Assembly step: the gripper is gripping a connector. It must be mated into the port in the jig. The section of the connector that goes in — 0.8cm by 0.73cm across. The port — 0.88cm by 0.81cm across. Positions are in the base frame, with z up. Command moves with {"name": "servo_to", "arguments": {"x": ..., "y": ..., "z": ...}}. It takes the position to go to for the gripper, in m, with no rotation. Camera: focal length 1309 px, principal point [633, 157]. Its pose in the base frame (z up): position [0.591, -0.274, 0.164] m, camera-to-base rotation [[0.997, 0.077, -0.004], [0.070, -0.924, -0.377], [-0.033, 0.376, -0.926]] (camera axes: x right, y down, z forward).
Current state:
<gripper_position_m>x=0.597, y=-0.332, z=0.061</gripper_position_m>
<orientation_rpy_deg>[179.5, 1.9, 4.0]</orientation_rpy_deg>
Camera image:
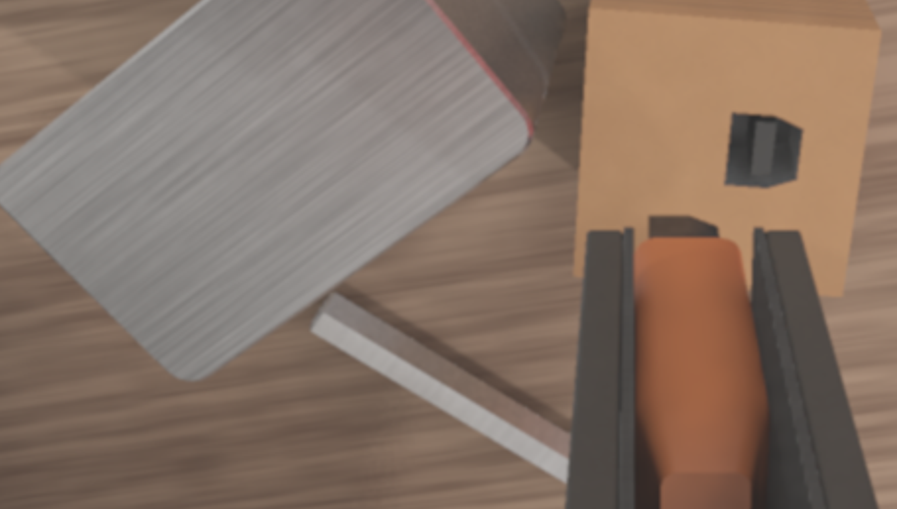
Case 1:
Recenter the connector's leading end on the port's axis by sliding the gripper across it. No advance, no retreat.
{"name": "servo_to", "arguments": {"x": 0.605, "y": -0.325, "z": 0.061}}
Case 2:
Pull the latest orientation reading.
[179.5, 1.9, 4.0]
